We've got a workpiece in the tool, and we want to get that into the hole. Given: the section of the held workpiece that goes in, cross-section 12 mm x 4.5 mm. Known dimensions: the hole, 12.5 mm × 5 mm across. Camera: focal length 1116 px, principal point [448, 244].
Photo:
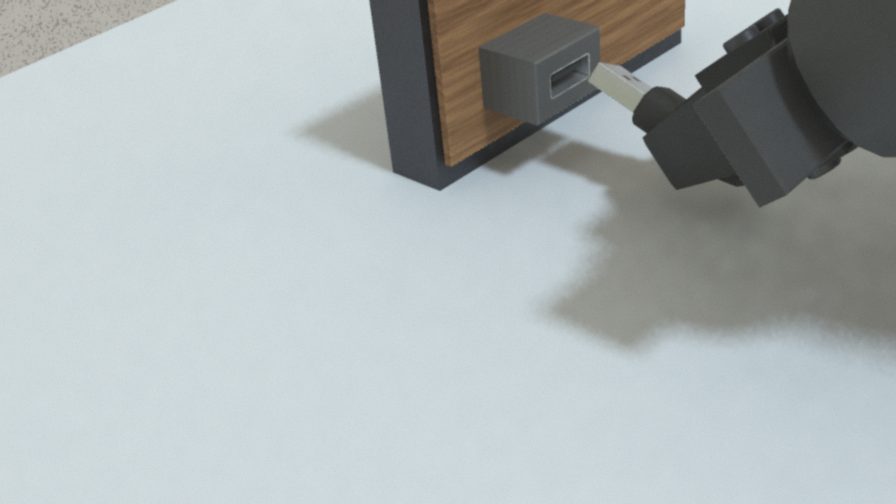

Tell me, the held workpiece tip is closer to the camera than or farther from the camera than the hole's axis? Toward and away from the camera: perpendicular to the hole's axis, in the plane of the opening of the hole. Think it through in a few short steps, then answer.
Leading end at [603, 73], hole at [570, 75]
Gap along the axis ≈ 5.6 mm
Pushed straight in, it lands at [581, 67]
Its miss has a component of 8.8 px farther from the camera
Scale that way ≈ 2.76 px/mm
Offset = 8.8 / 2.76 = 3.2 mm
Final answer: Farther
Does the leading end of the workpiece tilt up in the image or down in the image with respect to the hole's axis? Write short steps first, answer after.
Leading end at [603, 73]
10 mm back along its center line: [642, 99]
If it were straight, that would be at [644, 84]
The difference has a component of 15.4 px down in the image
At about 5.08 px/mm, that's 15.4 / 5.08 = 3.0 mm
Its tail end leans asin(3.0 / 10) = 17° that way, so its leading end points up in the image
Final answer: Up
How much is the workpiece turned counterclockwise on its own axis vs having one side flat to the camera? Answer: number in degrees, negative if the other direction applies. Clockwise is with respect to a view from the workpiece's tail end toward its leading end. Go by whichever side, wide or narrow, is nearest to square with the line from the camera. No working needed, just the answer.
9
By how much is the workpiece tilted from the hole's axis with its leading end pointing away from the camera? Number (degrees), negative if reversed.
-12
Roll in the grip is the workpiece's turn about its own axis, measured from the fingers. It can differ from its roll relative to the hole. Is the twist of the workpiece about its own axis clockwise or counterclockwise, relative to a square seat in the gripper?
Clockwise
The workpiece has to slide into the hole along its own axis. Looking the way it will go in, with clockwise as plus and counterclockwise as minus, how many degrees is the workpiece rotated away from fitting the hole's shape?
+29°
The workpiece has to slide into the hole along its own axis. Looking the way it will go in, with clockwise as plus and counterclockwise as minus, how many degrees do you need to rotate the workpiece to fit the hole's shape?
-29°
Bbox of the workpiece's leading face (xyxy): [586, 61, 620, 84]
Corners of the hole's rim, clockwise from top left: [550, 75], [588, 53], [588, 75], [551, 98]
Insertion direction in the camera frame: [-0.72, -0.32, 0.61]
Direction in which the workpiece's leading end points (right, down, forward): [-0.72, -0.59, 0.37]
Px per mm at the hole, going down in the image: 4.9
